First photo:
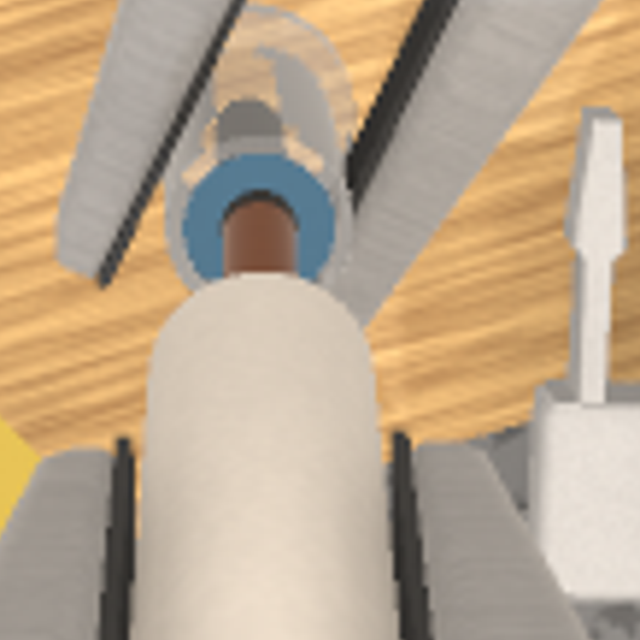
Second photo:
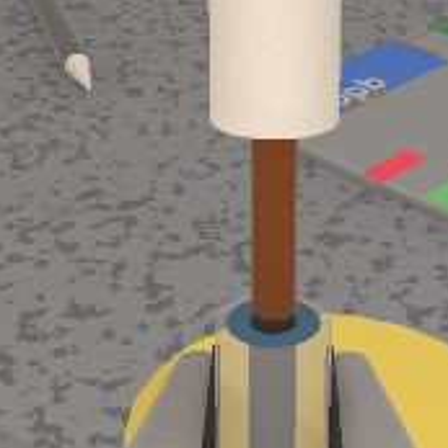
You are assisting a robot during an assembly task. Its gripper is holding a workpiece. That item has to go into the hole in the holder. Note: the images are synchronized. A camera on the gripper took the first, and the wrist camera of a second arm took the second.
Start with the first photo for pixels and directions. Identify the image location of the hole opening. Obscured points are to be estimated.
(259,227)

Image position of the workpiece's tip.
(259,232)

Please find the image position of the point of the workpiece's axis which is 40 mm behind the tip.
(264,615)

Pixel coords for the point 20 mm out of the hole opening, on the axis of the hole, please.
(273,361)

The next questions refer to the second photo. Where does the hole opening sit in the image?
(273,322)

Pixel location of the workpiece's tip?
(273,313)

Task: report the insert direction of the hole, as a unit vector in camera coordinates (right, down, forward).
[-0.01, 0.95, 0.31]

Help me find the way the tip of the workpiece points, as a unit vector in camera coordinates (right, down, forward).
[-0.01, 0.97, 0.23]

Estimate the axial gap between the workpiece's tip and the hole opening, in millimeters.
1 mm

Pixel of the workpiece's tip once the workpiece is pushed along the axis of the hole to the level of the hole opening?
(273,321)

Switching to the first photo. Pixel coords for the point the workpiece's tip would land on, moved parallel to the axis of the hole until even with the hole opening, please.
(258,227)

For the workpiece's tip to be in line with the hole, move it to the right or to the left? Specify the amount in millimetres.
0 mm

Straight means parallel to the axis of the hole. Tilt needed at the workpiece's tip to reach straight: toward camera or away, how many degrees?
Away, 4.0°

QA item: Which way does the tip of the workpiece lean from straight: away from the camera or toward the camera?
The tip leans 4.0° toward the camera.

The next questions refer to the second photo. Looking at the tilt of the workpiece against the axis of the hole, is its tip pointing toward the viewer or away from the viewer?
Toward

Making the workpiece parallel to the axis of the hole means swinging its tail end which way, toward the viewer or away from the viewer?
Toward
